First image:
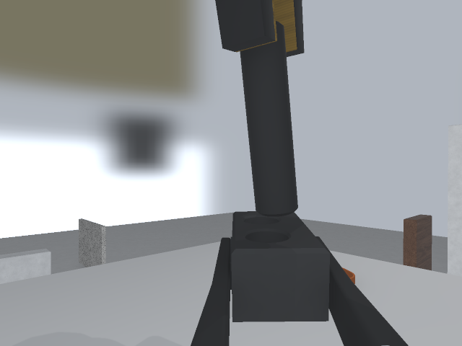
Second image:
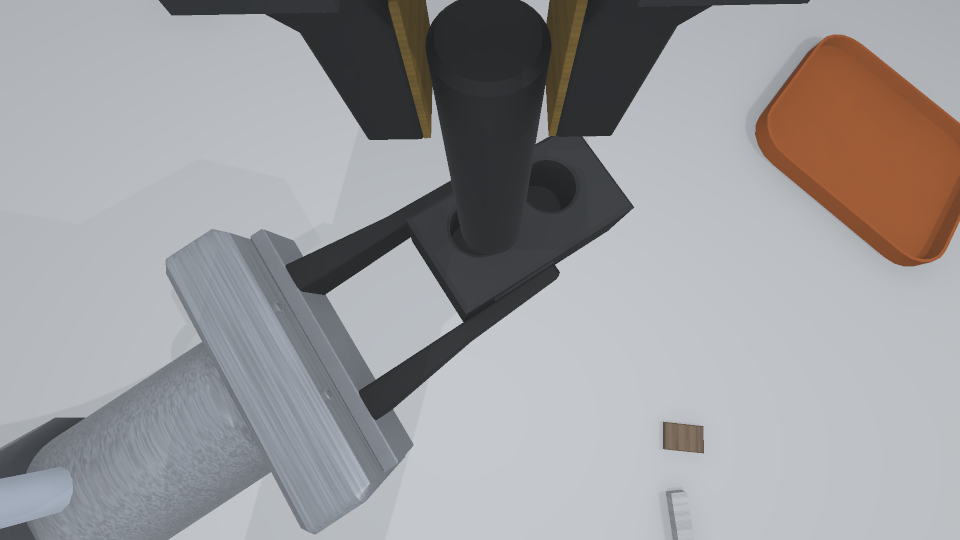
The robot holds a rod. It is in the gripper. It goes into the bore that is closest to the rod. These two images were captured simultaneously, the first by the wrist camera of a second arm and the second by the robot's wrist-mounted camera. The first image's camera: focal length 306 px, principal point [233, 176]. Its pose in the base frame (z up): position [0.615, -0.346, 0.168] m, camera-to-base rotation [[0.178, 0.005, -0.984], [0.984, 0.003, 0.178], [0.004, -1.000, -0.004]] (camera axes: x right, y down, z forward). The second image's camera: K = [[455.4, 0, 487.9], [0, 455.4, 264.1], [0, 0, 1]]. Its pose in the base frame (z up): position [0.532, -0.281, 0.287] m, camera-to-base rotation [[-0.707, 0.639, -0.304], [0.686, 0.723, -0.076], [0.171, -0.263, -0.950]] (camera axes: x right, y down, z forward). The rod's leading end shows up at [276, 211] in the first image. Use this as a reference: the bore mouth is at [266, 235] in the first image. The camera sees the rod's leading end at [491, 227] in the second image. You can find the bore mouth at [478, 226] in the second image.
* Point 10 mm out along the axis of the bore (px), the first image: [266, 214]
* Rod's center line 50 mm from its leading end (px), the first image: [267, 101]
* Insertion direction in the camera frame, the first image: [0.01, 0.99, 0.10]
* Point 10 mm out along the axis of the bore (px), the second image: [480, 217]
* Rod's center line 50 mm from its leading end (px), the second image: [489, 144]
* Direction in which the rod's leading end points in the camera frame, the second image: [0.01, 0.28, 0.96]
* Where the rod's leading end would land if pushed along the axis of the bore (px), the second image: [488, 236]
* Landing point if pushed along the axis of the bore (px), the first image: [276, 234]

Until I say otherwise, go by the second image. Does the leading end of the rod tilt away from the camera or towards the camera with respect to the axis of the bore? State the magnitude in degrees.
Towards, 2 deg

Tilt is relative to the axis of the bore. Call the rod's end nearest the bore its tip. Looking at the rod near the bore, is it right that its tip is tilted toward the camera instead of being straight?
Yes

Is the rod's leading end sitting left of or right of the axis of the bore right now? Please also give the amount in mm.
Right, 4.0 mm

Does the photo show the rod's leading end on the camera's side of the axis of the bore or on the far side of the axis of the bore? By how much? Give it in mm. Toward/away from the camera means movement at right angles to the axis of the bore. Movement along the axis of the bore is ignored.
Camera's side, 2.8 mm

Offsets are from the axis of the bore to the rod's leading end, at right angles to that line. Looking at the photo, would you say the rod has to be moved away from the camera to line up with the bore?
Yes

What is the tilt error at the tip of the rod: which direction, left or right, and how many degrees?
Right, 6°

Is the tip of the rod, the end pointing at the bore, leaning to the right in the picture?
Yes
